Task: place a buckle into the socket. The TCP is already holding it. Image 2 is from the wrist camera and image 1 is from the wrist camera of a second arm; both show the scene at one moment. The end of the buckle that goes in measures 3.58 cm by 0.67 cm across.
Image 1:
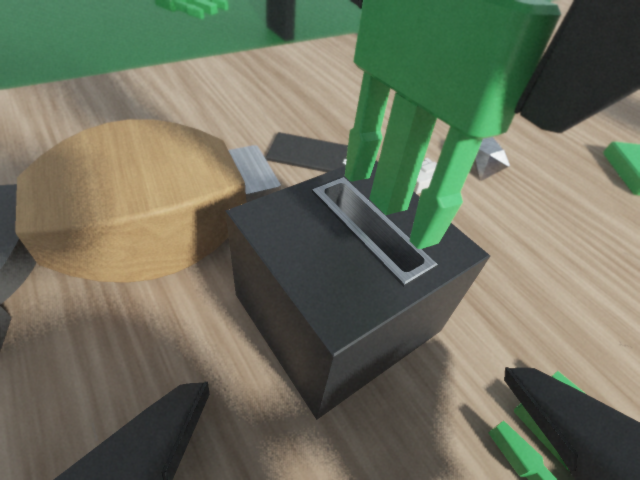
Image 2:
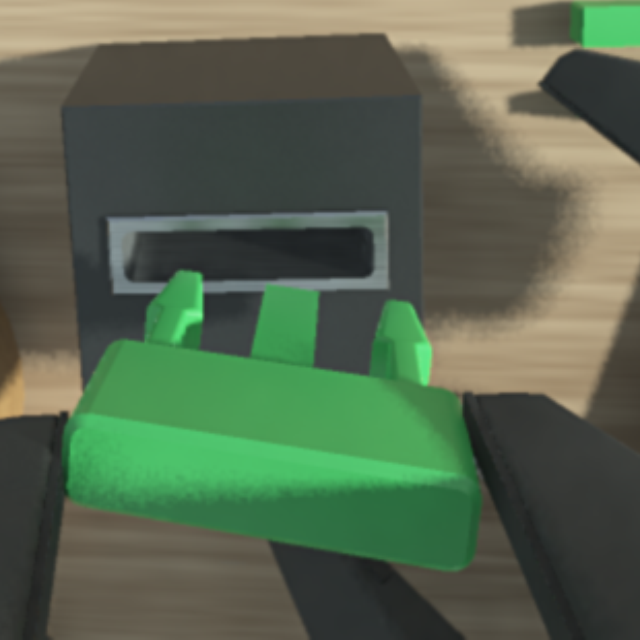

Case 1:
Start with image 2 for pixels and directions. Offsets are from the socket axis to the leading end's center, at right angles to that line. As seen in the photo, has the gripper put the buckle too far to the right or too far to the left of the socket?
It has put it too far to the right.

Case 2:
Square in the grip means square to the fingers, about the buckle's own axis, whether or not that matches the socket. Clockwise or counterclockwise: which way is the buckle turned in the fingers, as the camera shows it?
clockwise

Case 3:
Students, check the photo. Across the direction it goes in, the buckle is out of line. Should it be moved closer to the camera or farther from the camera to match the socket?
Closer

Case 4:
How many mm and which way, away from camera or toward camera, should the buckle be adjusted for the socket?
3 mm toward the camera.

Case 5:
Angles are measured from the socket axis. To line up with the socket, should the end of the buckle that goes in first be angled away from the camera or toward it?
toward

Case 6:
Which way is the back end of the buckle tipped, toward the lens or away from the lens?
Toward the lens

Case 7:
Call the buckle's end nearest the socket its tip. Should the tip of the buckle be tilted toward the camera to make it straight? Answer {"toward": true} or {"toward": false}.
{"toward": true}

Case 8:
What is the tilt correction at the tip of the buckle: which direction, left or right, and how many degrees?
Left, 5°

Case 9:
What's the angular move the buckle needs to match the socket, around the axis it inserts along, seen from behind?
7 degrees counterclockwise

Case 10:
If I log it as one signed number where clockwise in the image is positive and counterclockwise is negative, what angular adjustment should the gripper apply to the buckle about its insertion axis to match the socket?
-7°
